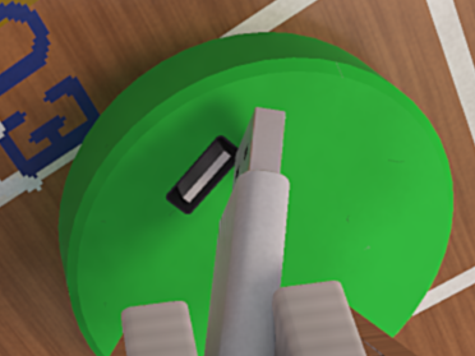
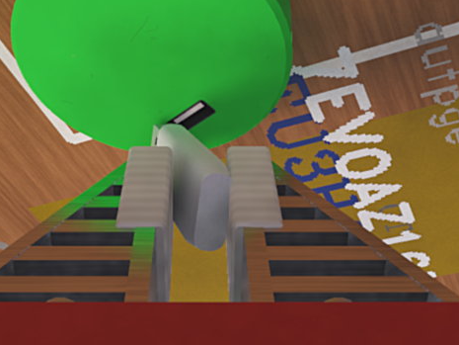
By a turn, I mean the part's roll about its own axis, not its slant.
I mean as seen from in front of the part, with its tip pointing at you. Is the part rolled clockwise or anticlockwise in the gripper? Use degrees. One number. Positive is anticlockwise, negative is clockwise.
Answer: 8
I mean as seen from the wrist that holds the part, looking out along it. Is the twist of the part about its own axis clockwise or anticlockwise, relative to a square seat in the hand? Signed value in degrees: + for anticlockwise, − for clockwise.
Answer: -8
